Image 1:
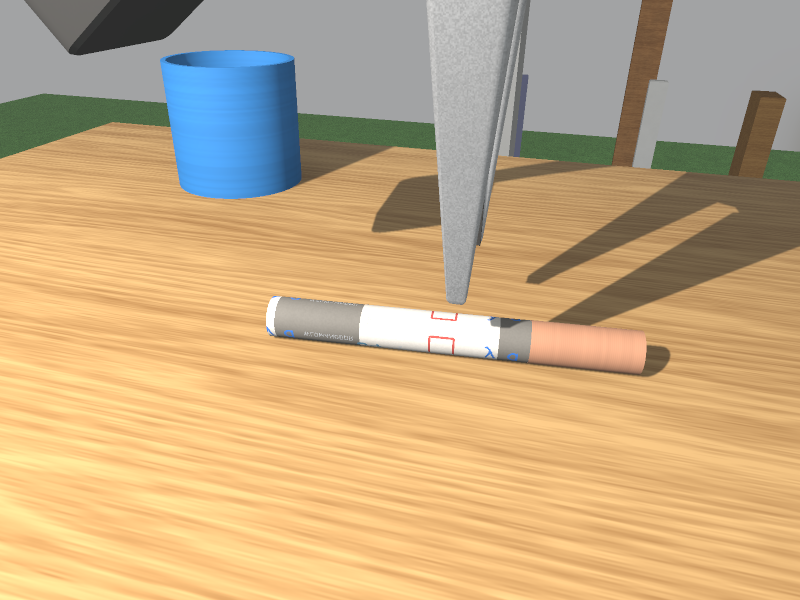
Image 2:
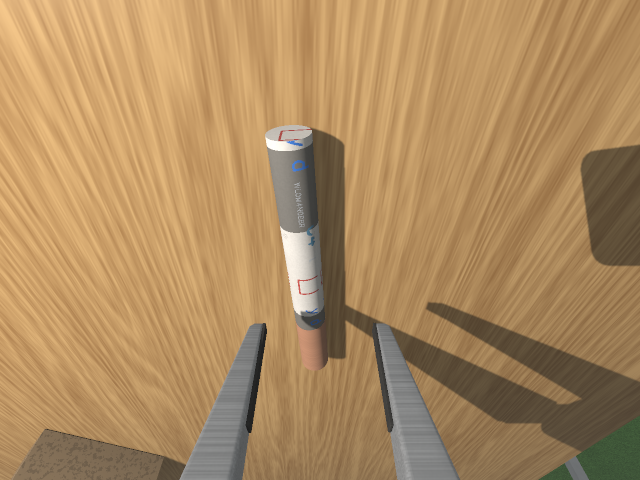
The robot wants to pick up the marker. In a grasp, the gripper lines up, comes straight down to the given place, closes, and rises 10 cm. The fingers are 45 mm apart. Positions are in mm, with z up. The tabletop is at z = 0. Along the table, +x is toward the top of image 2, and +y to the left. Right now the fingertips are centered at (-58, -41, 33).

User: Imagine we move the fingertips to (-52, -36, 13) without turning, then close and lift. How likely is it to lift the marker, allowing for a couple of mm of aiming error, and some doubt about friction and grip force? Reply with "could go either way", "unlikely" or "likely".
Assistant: could go either way

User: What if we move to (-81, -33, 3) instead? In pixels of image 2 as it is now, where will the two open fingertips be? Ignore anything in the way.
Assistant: (263, 307) and (345, 307)

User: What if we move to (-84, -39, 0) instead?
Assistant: (274, 307) and (354, 307)

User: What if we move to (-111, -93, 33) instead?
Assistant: (373, 387) and (458, 387)
